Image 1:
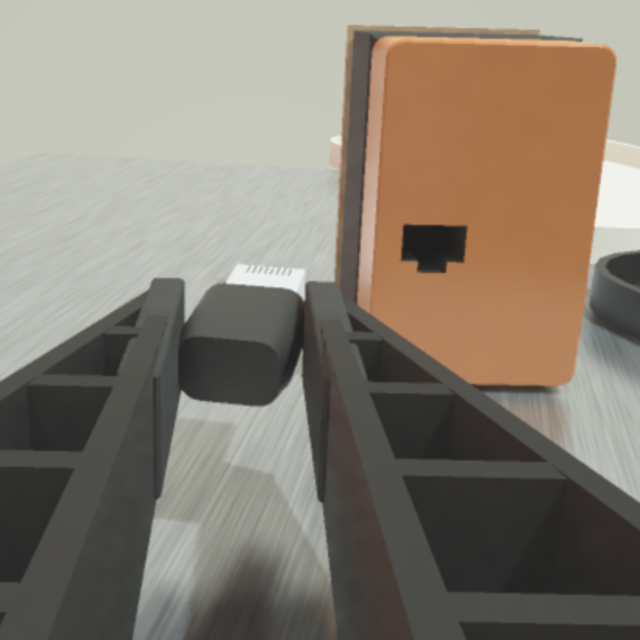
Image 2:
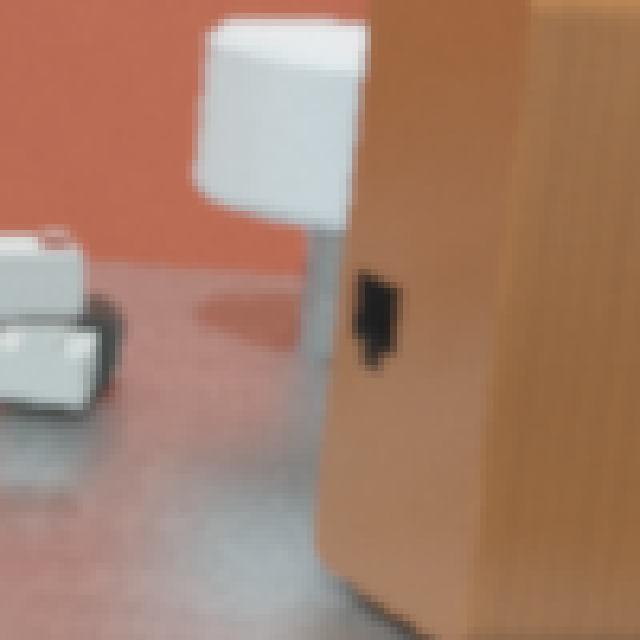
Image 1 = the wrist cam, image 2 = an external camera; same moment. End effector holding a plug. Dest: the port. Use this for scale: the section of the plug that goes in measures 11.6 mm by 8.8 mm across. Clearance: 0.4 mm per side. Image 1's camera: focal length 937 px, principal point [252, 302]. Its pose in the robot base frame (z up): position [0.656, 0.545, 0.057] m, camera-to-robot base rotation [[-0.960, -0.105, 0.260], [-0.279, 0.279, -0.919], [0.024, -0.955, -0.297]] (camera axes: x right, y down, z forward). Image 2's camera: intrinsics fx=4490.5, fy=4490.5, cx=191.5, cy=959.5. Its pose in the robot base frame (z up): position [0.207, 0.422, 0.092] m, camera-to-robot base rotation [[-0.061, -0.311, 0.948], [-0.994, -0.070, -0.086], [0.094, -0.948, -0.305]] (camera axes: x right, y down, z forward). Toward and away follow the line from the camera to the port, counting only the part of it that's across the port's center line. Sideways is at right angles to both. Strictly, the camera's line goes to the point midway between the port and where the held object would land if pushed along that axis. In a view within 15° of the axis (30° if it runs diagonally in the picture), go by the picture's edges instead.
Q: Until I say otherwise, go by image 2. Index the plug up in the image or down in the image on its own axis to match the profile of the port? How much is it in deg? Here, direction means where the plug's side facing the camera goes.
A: 0°

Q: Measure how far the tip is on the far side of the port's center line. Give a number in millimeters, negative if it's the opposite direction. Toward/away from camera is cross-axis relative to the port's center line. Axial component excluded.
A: +31.6

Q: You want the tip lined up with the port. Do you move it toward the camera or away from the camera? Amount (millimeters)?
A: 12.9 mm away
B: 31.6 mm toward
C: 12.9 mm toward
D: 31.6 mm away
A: B

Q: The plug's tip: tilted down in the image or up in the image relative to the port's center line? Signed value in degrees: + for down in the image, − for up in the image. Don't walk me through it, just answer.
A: -3

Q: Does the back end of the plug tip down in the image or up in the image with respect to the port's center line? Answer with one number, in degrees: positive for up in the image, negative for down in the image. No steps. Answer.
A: -3

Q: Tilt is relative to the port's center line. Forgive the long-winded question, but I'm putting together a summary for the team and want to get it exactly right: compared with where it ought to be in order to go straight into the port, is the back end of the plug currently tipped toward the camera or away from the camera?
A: Away

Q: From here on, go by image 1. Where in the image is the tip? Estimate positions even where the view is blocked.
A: [270, 284]

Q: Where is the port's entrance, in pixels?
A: [433, 243]

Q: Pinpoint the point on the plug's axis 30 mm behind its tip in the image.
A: [235, 357]

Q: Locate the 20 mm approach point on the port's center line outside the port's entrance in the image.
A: [455, 271]

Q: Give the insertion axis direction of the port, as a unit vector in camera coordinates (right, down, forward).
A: [0.00, -0.30, 0.95]

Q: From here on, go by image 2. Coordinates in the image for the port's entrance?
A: [376, 313]

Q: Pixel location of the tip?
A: [75, 274]

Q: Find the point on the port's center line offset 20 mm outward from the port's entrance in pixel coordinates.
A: [196, 307]

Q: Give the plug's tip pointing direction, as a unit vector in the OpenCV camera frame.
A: [0.99, -0.03, 0.15]

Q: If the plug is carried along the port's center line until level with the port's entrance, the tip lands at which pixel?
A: [267, 281]

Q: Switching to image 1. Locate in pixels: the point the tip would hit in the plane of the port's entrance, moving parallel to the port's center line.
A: [268, 252]

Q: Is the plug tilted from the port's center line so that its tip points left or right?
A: right

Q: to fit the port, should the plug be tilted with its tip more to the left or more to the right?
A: left

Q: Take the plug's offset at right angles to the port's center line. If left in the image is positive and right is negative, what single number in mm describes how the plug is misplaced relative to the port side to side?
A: +29.8 mm

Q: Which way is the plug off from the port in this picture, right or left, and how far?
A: Left, 29.8 mm
